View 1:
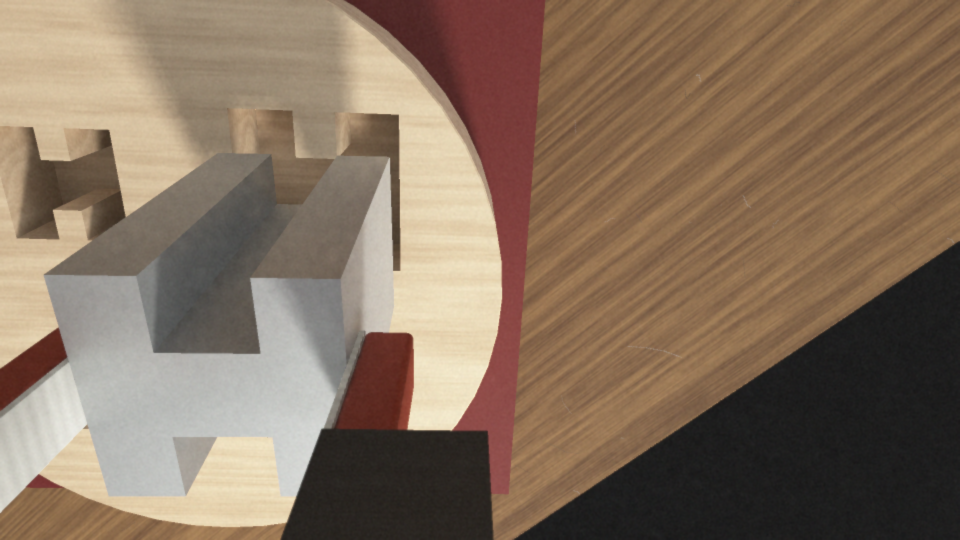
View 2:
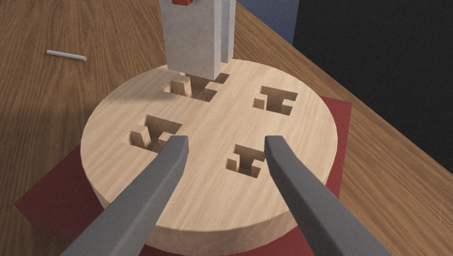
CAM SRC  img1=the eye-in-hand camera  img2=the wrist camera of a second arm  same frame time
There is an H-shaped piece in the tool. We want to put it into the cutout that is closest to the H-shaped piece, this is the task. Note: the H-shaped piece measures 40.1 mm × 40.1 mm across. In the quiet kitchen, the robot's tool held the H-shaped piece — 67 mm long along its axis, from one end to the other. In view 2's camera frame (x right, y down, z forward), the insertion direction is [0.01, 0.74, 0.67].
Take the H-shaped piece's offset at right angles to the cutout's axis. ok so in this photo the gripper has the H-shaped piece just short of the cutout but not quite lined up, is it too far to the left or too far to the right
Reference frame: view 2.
too far to the right
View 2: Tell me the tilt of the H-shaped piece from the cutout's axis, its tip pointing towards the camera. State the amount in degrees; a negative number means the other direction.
-1
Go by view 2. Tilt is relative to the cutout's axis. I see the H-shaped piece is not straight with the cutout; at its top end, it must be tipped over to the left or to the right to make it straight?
It must be tipped to the left.
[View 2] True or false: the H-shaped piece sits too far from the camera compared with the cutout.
False
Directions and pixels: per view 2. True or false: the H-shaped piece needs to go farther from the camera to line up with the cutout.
True
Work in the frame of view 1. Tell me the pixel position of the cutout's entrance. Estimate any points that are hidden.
[318, 194]
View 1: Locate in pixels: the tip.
[311, 233]
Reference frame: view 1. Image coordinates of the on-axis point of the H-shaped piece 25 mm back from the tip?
[285, 277]
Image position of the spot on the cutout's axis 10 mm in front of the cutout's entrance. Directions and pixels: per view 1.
[310, 204]
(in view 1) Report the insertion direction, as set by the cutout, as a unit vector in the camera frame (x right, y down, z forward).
[-0.02, -0.38, 0.92]
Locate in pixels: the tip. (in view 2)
[201, 62]
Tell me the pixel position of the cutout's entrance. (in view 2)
[196, 82]
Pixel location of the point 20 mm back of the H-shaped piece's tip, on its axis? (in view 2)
[200, 39]
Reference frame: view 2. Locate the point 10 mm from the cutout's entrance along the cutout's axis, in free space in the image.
[196, 72]
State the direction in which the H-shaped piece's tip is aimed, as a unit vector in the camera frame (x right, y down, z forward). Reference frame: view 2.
[-0.03, 0.74, 0.67]
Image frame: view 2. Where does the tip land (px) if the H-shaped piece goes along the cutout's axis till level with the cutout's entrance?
[203, 82]
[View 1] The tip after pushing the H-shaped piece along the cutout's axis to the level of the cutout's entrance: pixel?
[326, 211]
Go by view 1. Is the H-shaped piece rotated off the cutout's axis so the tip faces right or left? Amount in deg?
0°
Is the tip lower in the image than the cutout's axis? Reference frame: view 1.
Yes
